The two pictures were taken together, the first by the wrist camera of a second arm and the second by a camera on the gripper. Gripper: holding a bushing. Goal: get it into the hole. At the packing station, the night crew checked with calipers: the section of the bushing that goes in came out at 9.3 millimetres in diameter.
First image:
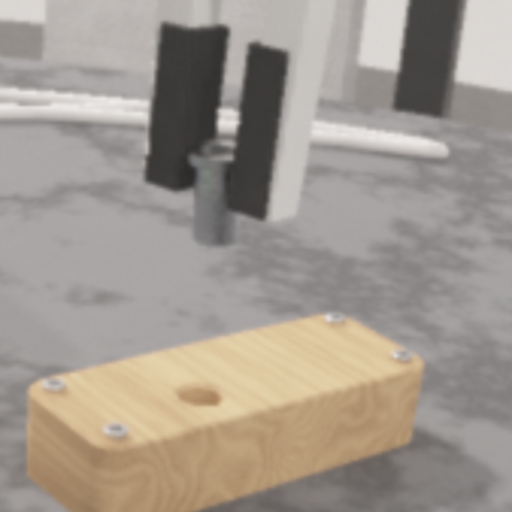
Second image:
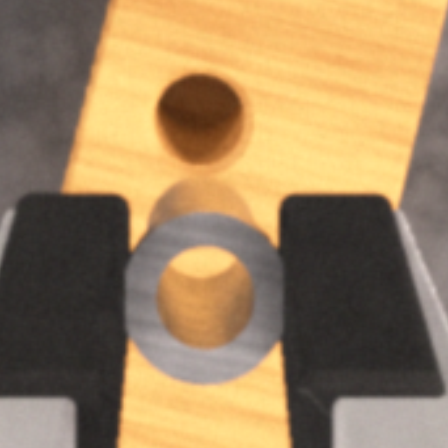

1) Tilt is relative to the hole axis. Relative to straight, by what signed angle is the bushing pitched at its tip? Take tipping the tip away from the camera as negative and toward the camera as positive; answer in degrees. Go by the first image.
-2.5°

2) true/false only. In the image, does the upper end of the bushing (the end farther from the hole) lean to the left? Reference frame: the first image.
true

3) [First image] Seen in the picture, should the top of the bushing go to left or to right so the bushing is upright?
right

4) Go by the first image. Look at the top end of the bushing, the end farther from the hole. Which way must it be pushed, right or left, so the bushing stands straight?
Right
